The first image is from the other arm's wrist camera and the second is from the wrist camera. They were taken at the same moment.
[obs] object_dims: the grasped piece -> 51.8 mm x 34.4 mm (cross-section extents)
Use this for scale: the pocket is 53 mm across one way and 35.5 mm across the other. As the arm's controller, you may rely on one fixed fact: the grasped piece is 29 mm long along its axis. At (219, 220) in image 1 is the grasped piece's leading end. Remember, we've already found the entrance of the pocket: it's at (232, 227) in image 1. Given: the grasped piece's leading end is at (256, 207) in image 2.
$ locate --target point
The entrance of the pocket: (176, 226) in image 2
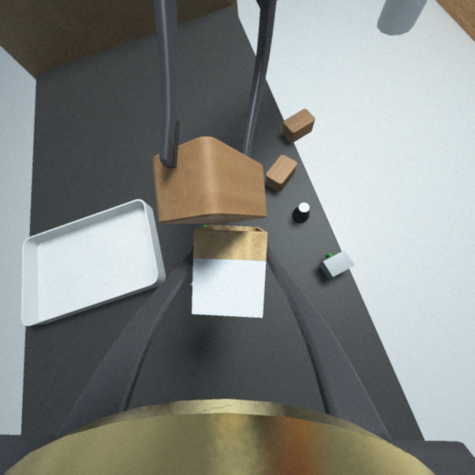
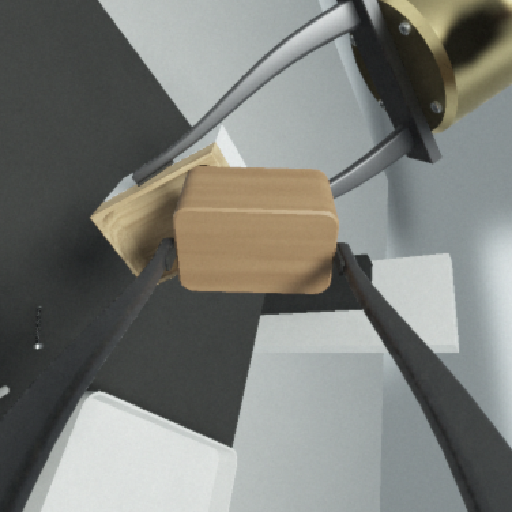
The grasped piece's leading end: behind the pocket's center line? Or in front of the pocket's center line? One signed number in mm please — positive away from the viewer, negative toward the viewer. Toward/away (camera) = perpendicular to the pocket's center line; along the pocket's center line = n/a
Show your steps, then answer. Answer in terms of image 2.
Image 2: leading end at (256, 207), pocket at (176, 226)
Image 1: leading end at (219, 220), pocket at (232, 227)
Let g be the gap along the axis, d the offset away from image 2's camera, and s the offset to the right in image 2
s ≈ 28.7 mm
In image 2 it looks -18.0 mm out along the axis: 0.47 g + 0.87 d - 0.15 s = -18.0
In image 1 it looks 3.4 mm out along the axis: 1.0 g + 0.04 d - 0.04 s = 3.4
Solving: g = 5.3 mm, d = -18.6 mm
=> -18.6
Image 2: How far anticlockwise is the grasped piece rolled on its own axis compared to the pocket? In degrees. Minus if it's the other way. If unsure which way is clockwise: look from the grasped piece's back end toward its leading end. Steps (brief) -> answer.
Across its leading end, its midline runs from (190, 205) to (322, 209)
Matched to the pocket, that would run from (201, 232) to (316, 179)
So it's rolled about 30° clockwise
=> -30
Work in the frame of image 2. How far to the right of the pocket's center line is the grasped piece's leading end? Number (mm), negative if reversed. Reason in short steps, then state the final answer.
Leading end at (256, 207), pocket at (176, 226)
Gap along the axis ≈ 5.3 mm
Pushed straight in, it lands at (256, 202)
Its miss has a component of 72.6 px to the right
Scale that way ≈ 2.53 px/mm
Offset = 72.6 / 2.53 = 28.7 mm
=> 28.7
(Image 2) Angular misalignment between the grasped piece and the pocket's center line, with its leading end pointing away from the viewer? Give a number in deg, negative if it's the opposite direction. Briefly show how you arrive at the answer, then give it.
Leading end at (256, 207)
20 mm back along its center line: (255, 238)
If it were straight, that would be at (255, 230)
The difference has a component of 7.9 px away from the viewer
At about 2.64 px/mm, that's 7.9 / 2.64 = 3.0 mm
Its back end leans asin(3.0 / 20) = 9° that way, so its leading end points toward the viewer
=> -9
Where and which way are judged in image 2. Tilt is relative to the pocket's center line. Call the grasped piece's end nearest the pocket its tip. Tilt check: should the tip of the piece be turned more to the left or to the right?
right
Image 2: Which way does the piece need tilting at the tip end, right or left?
Right
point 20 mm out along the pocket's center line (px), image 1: (234, 197)
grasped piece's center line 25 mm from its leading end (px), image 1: (214, 171)
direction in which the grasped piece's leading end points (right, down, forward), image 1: [0.09, 1.00, 0.02]
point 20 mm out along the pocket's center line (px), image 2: (166, 250)
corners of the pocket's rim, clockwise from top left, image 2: (96, 219), (209, 158), (255, 233), (147, 285)
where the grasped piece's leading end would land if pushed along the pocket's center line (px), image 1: (218, 230)
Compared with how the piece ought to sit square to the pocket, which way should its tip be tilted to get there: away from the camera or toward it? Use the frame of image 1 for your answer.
Away from the camera
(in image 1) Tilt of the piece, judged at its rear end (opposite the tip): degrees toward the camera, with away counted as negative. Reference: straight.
-5°
